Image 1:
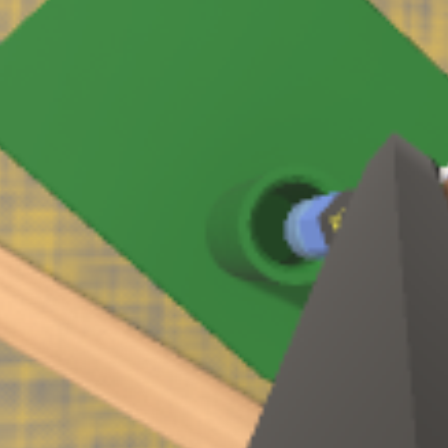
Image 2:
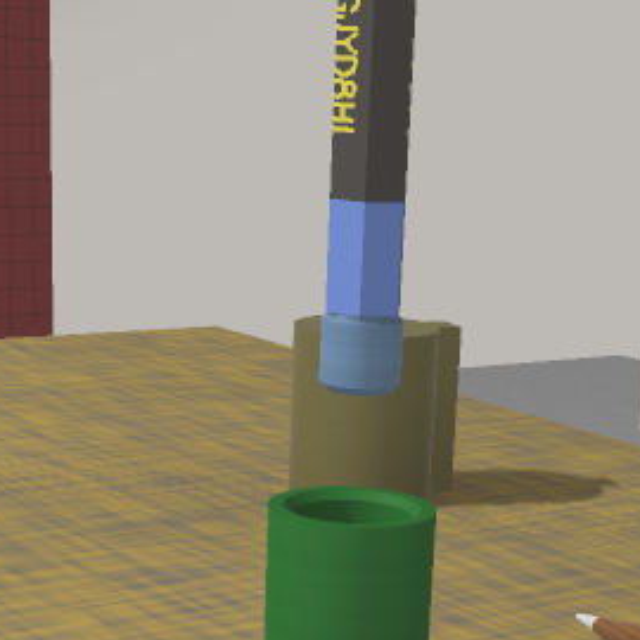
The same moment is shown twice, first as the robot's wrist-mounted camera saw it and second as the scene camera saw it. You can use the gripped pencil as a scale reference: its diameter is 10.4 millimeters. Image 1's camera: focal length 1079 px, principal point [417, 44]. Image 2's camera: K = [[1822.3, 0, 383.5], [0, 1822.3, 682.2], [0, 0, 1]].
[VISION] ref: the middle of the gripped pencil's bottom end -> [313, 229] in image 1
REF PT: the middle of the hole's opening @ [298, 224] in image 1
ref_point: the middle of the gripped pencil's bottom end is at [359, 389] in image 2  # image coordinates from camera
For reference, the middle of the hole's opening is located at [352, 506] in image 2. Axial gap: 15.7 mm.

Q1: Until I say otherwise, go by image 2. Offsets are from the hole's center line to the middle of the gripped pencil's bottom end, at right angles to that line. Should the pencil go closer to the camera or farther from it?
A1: Farther

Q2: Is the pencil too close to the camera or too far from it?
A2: Too close

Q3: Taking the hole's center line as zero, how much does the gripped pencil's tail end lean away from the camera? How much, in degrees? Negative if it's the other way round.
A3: 0
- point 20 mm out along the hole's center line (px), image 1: [323, 220]
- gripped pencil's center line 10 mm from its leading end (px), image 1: [327, 227]
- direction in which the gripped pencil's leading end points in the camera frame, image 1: [-0.32, 0.19, 0.93]
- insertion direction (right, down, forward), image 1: [-0.32, 0.19, 0.93]
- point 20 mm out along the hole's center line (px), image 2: [359, 353]
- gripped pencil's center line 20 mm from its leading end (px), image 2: [366, 228]
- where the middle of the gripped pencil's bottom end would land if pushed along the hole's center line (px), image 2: [353, 509]
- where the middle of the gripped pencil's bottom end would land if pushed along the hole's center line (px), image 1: [293, 231]
